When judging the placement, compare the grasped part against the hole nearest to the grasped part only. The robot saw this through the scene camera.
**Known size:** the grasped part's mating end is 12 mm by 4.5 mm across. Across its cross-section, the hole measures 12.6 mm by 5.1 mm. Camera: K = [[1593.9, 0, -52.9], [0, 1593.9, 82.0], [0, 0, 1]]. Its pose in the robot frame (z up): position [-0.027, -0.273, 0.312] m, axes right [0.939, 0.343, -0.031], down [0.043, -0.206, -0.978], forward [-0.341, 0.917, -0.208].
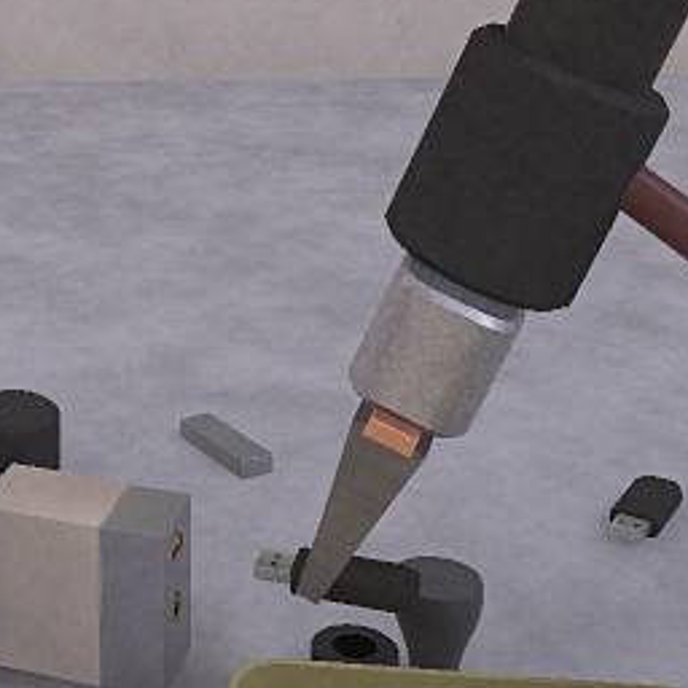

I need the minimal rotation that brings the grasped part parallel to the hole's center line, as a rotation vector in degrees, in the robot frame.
[0, 0, 0]

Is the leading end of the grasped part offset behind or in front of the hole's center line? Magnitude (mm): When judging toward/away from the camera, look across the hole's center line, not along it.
Unclear from this view: probably between 4.0 mm in front and 12.0 mm behind. I'd look again from closer, or from another side.

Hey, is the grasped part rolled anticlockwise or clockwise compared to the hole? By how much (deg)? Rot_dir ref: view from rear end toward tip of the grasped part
Unclear from this view: somewhere between 23.0° clockwise and 10.0° anticlockwise. I'd look again from closer, or from another side.

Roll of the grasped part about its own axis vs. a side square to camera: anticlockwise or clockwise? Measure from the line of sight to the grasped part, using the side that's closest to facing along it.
Anticlockwise

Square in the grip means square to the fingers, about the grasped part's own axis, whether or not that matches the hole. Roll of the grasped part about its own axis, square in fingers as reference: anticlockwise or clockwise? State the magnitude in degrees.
Can't tell exactly from this view: probably between 2.0° clockwise and 31.0° anticlockwise. A closer look or another angle would help.

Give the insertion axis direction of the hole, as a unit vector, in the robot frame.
[-1.00, 0.06, 0.00]
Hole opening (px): (176, 548)
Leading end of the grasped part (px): (258, 563)
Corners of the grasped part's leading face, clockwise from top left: (262, 548), (262, 560), (253, 578), (253, 565)
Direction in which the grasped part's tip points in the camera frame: [-0.91, -0.06, 0.40]
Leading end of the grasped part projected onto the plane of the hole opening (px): (176, 548)
